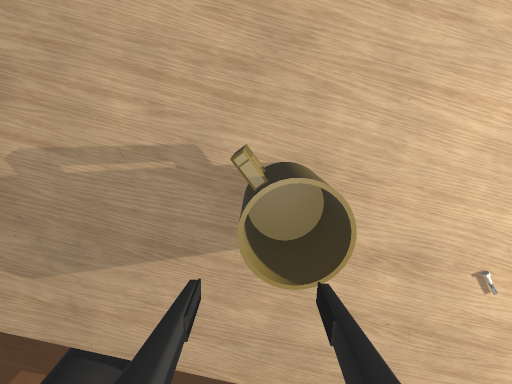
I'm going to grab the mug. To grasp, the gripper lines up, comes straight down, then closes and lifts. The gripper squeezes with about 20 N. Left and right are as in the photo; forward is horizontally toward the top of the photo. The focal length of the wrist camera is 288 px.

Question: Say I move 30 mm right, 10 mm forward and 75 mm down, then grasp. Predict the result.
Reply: A finger hits the mug on the way in.
